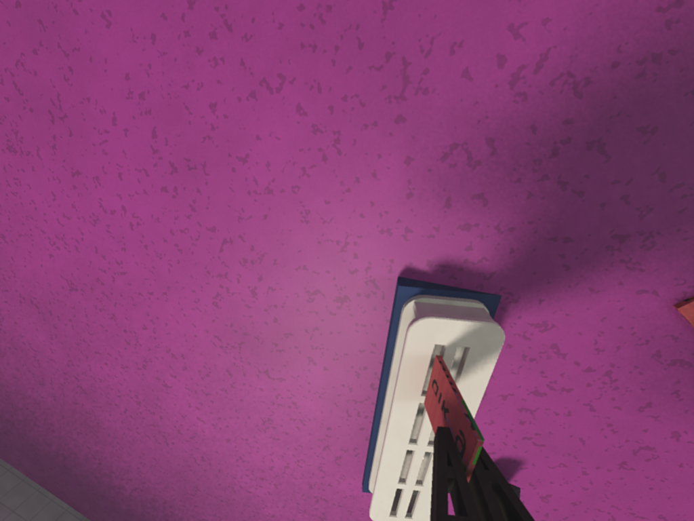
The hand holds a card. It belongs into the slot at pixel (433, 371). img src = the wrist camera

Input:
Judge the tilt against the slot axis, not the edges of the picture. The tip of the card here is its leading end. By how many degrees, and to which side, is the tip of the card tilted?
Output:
5.1° to the left

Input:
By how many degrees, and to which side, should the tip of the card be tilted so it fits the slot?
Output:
5.1° to the right

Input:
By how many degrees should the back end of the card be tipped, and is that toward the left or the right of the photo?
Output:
5.1°, toward the left.

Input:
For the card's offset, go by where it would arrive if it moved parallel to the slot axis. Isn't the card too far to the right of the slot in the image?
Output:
No

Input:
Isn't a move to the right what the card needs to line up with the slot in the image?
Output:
Yes

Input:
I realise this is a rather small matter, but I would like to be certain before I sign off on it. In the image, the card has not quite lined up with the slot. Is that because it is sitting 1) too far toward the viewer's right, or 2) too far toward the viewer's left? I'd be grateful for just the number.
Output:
2

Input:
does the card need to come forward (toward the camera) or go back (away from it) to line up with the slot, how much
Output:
forward, 3.2 mm

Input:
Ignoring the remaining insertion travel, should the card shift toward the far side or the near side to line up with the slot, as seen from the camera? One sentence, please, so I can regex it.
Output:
It should shift toward the near side.

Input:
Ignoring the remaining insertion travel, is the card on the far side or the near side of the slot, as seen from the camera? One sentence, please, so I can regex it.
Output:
It is on the far side.
